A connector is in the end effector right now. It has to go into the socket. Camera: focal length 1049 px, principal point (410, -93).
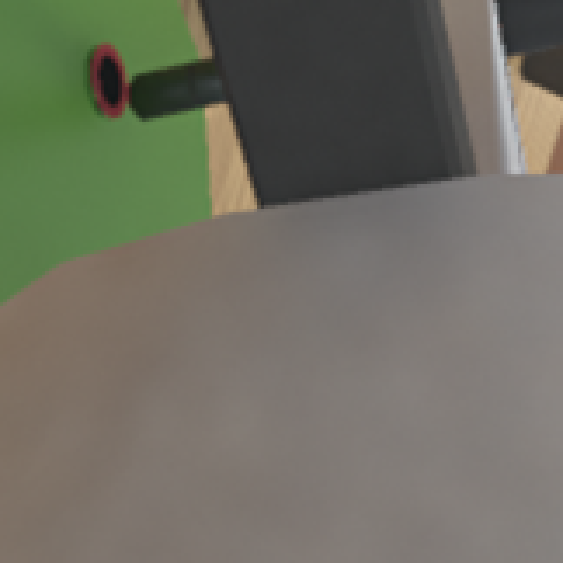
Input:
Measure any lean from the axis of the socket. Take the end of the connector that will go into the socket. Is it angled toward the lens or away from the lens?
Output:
Away from the lens

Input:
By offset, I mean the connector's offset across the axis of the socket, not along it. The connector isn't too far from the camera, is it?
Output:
Yes, it is.

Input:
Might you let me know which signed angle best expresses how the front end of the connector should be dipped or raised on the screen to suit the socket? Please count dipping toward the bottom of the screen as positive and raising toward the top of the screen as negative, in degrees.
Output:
-2°

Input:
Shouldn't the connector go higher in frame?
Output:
Yes
